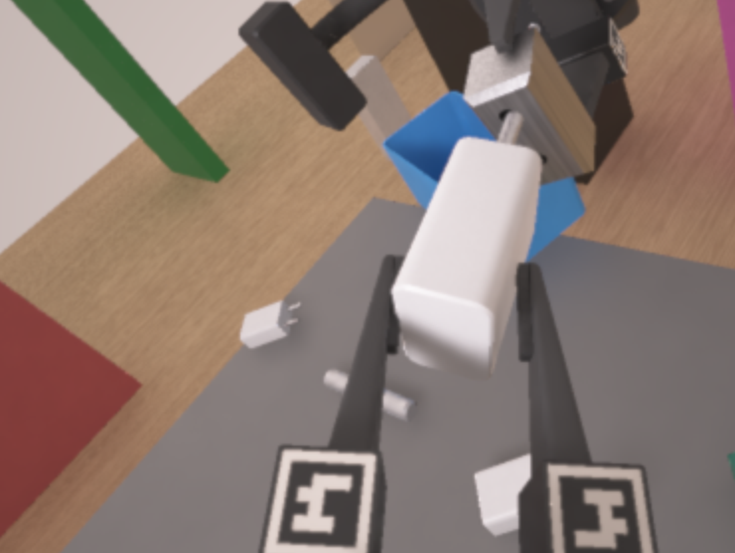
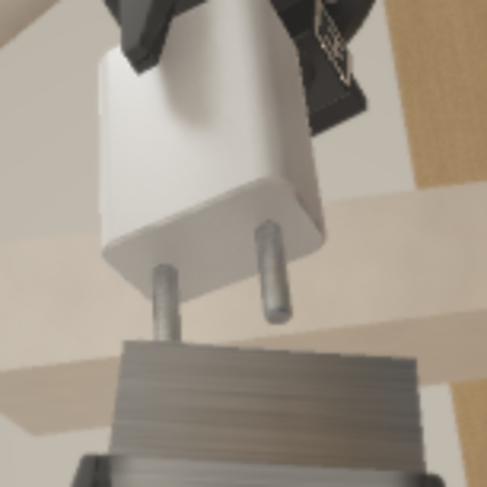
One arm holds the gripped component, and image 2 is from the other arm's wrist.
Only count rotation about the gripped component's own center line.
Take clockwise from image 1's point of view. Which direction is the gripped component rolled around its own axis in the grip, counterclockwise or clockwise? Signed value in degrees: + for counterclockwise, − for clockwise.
5.7
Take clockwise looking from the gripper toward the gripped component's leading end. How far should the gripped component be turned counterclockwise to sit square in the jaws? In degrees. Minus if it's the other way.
-5.7
